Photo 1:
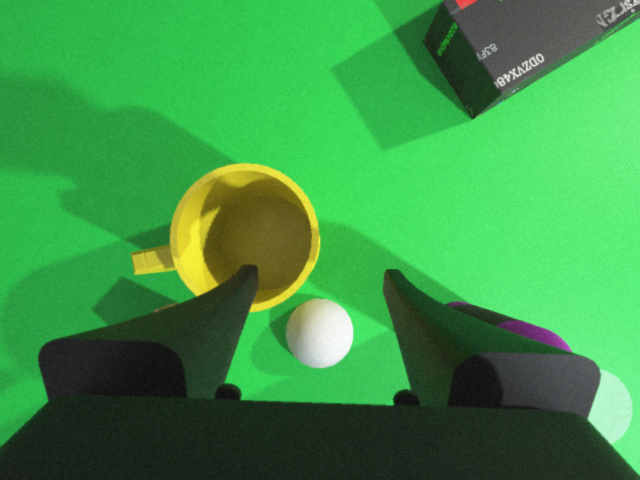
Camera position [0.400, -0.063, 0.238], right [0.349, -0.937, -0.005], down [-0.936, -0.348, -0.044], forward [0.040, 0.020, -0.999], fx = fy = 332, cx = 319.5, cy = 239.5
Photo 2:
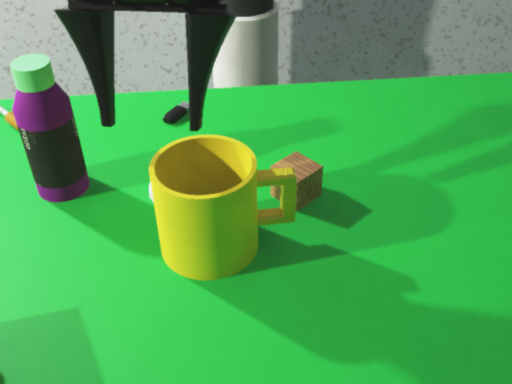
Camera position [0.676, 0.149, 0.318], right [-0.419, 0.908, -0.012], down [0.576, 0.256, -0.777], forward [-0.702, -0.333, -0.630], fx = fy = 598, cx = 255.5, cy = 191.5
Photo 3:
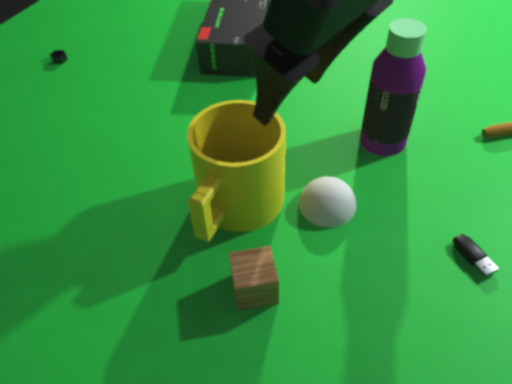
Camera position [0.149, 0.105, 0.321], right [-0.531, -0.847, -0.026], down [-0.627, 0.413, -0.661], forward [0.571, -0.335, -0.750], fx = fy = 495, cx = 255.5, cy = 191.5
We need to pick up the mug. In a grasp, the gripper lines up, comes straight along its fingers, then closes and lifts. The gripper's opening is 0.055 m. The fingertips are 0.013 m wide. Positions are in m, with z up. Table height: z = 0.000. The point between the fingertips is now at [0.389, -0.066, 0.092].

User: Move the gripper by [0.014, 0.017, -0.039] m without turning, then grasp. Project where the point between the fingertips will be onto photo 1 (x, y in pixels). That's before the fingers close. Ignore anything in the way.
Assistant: [300, 239]

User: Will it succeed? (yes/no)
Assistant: yes

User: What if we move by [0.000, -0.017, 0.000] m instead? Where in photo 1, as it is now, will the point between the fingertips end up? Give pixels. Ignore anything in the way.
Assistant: [356, 292]

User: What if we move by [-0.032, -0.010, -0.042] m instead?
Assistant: [317, 333]
